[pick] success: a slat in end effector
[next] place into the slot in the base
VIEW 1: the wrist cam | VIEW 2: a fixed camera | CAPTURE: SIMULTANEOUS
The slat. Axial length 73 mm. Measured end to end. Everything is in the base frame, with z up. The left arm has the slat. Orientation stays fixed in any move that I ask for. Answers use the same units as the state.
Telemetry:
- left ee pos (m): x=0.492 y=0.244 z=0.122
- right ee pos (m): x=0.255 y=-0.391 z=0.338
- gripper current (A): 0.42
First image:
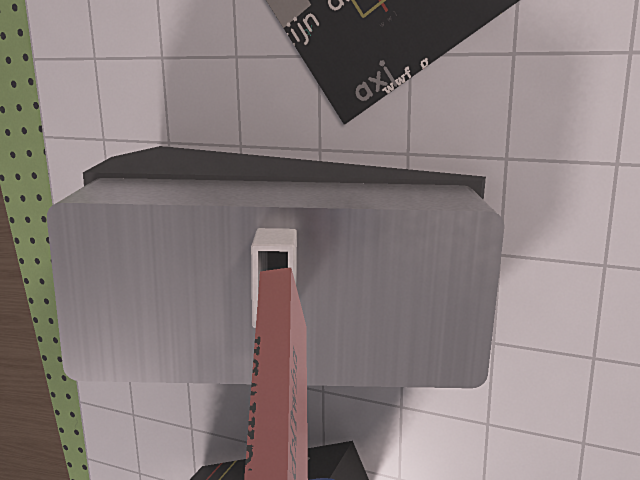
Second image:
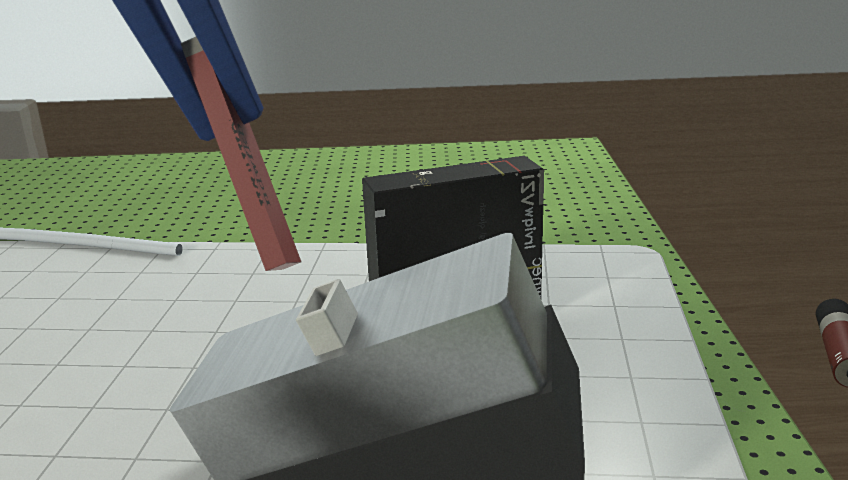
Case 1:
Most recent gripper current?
0.42 A
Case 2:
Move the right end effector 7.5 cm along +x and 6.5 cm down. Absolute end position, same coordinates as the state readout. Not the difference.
x=0.330 y=-0.391 z=0.273
